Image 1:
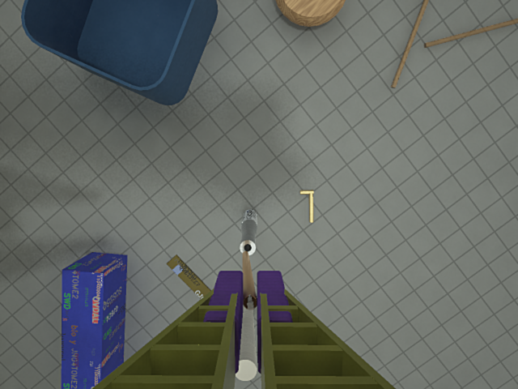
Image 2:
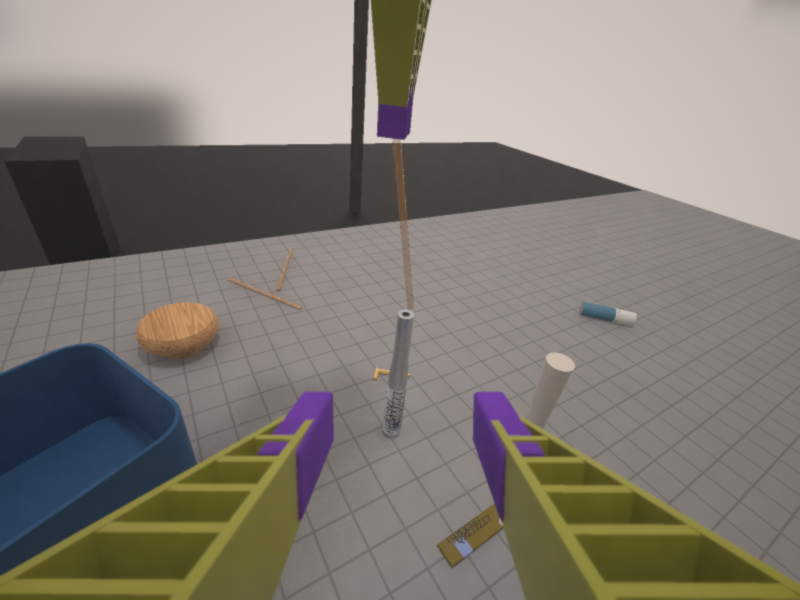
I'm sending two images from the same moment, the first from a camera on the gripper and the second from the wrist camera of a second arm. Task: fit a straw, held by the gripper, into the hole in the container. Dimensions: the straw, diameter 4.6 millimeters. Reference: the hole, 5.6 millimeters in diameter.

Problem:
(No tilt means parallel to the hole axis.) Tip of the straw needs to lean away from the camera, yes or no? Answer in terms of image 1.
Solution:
No

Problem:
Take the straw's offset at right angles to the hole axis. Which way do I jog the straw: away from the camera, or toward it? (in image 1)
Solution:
toward

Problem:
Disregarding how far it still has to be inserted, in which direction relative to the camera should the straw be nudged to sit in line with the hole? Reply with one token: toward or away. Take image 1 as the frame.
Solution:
toward

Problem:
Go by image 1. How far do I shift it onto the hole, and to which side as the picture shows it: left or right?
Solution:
1.2 mm to the right

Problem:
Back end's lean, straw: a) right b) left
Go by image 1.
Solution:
a

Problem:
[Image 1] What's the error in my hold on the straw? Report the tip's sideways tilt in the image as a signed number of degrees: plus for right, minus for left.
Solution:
-1.5°
